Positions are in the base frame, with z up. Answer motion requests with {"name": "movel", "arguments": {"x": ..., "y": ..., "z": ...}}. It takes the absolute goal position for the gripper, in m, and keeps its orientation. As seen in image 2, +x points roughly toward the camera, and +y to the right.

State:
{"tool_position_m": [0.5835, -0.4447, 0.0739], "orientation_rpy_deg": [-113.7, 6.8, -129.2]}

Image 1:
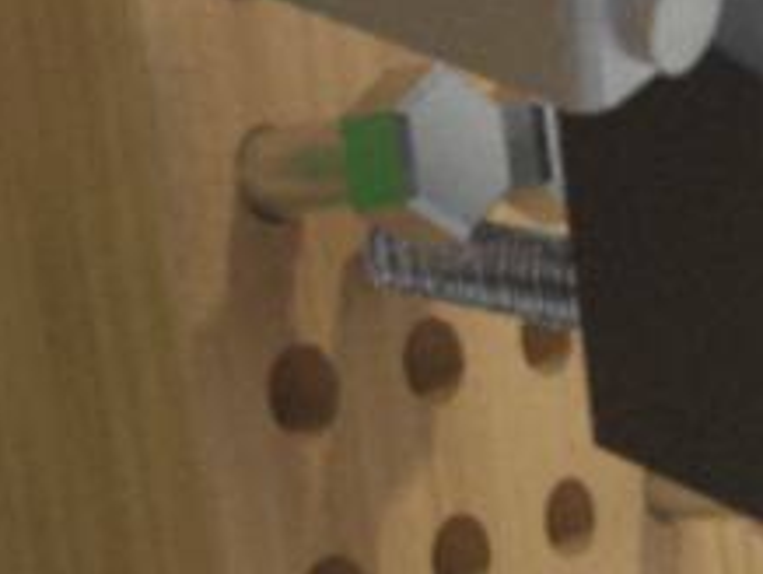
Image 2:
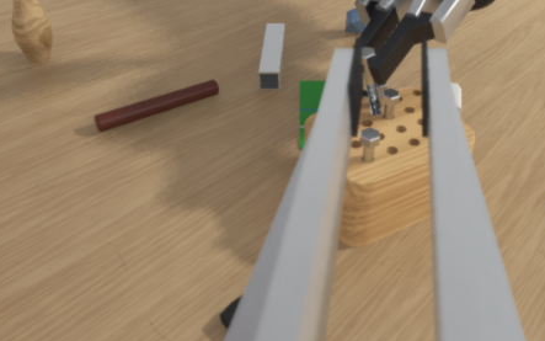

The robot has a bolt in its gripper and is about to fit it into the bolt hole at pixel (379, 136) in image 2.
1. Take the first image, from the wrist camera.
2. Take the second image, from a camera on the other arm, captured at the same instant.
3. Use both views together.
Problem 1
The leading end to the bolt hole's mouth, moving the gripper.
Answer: {"name": "movel", "arguments": {"x": 0.6023, "y": -0.4448, "z": 0.0722}}
